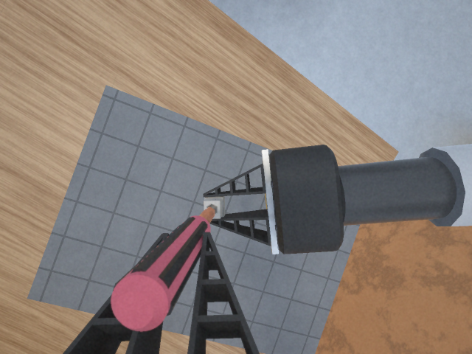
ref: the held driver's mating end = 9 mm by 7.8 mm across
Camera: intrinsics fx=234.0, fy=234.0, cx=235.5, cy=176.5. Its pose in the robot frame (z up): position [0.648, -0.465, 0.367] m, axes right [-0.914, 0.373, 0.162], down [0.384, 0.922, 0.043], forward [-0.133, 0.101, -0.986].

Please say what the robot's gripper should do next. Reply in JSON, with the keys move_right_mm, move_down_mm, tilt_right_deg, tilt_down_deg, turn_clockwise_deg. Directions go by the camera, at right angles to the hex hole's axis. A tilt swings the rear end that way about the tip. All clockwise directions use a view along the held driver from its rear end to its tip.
{"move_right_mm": 0.0, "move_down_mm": 0.1, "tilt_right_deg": 0, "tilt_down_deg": 0, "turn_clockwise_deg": 0}
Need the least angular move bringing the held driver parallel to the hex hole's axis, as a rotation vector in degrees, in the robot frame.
[0, 0, 0]
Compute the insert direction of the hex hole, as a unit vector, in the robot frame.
[-0.21, 0.06, -0.98]
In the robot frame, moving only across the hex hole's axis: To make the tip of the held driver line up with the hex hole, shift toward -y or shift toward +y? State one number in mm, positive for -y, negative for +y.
0
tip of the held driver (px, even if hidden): (210, 212)
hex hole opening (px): (211, 209)
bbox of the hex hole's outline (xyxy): [206, 204, 217, 215]
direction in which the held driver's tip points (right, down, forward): [0.06, -0.07, 1.00]
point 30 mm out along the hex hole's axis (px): (205, 218)
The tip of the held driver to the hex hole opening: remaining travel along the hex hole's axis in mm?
Unclear from nearly end-on: about 6 to 27 mm. A side view would help.
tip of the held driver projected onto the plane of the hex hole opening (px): (211, 209)
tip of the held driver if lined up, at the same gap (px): (210, 212)
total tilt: 0 degrees
